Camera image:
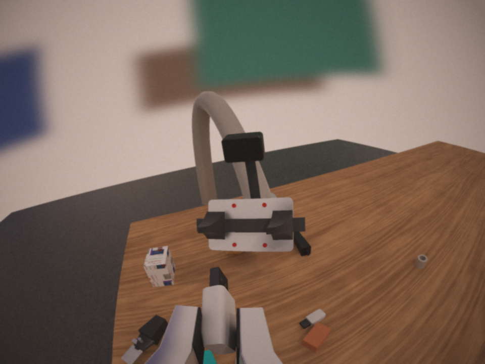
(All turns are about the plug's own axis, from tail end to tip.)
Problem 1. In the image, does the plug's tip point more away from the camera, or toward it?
Away

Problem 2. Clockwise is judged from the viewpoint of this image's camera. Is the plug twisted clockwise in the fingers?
No

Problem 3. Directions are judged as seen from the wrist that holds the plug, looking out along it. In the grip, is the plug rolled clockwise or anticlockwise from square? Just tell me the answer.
Anticlockwise

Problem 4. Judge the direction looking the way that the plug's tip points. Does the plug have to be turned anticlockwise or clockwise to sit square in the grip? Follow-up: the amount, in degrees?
Clockwise, 19°

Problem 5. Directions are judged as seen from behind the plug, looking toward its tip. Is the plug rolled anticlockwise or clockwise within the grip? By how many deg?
Anticlockwise, 19°
